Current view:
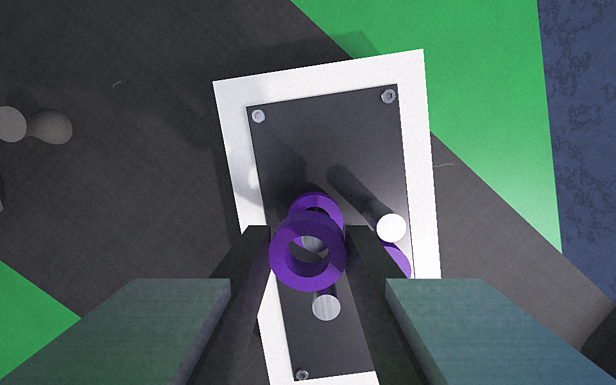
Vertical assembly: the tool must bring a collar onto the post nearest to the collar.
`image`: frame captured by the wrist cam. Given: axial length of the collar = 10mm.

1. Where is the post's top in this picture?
(316, 238)
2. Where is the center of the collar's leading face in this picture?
(309, 244)
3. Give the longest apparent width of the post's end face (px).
29
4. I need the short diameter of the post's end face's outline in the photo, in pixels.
28
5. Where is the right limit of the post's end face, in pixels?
(330, 237)
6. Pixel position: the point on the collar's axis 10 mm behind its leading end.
(307, 256)
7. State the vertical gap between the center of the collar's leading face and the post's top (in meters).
0.004
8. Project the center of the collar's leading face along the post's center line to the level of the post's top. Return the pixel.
(309, 240)
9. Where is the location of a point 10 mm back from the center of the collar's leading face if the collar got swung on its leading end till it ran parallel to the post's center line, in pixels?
(309, 253)
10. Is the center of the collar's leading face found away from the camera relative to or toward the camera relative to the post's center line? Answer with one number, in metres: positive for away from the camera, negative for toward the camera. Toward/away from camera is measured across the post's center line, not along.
+0.001
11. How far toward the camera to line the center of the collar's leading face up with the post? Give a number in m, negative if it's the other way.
+0.001
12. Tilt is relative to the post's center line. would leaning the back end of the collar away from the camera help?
no
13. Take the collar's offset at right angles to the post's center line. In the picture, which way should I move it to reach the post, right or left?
right
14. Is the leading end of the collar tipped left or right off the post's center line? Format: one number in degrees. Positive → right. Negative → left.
+4
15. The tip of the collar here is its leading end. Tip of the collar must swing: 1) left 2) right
1
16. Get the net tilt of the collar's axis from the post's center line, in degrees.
7
